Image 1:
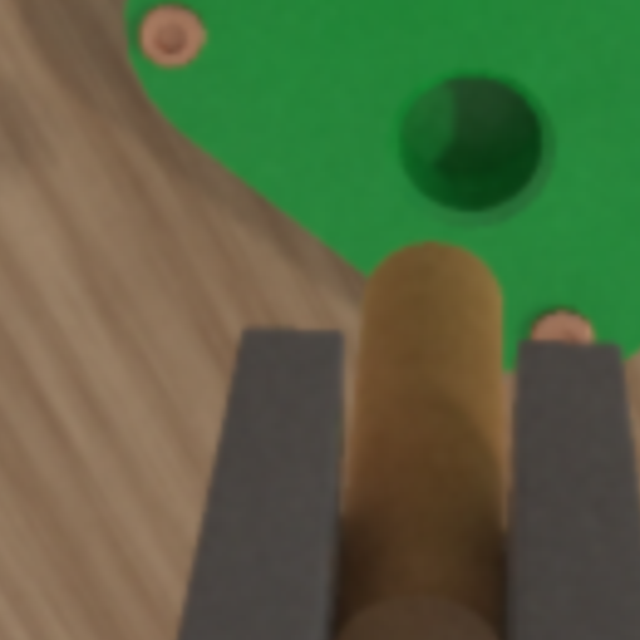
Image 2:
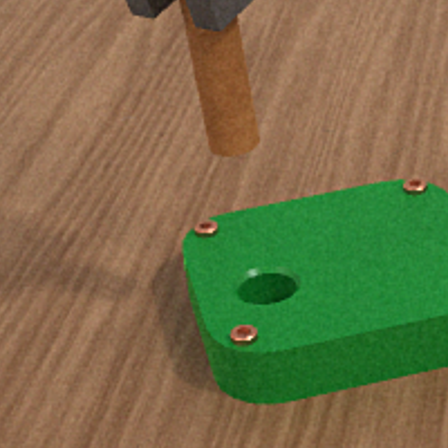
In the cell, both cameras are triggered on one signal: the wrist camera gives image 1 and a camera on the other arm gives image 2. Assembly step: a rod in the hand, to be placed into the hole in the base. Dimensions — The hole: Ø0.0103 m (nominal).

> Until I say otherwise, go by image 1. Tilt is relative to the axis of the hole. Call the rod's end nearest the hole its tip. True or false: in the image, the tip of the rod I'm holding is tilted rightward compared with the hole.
True
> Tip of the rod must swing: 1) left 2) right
1
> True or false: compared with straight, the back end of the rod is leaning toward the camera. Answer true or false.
false
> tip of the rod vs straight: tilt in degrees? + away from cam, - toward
-2°
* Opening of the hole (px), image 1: (471, 148)
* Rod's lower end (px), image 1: (432, 305)
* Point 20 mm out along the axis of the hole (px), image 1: (481, 263)
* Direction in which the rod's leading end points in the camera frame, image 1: [0.05, -0.26, 0.96]
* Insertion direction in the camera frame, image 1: [0.01, -0.22, 0.97]
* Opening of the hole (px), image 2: (266, 284)
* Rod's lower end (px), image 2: (234, 143)
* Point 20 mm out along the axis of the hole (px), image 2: (253, 185)
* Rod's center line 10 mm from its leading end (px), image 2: (224, 90)
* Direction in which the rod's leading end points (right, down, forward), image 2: [0.15, 0.86, 0.50]
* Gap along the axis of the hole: 0.0269 m
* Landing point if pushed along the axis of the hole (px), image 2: (252, 279)
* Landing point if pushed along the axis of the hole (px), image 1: (425, 145)
